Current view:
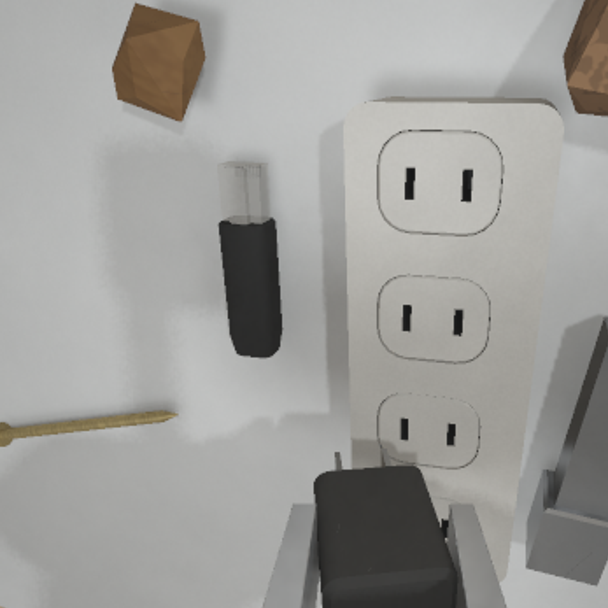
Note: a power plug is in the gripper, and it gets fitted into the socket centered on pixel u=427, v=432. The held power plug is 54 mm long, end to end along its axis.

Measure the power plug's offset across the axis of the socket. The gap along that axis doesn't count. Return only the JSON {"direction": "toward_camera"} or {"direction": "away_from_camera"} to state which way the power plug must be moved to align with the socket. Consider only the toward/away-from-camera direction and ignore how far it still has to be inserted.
{"direction": "toward_camera"}
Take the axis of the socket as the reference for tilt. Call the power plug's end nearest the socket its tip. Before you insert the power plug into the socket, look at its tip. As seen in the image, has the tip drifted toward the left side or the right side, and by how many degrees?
The left side, 20 degrees
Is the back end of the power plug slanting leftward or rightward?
It slants rightward.
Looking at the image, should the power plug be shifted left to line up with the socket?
No
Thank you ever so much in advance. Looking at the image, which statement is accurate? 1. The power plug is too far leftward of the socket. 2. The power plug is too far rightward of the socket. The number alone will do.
1
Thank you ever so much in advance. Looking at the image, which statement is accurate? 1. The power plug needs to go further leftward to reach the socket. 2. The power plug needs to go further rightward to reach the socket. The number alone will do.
2
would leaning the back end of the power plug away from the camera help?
yes
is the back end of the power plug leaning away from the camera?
no
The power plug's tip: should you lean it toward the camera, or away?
toward
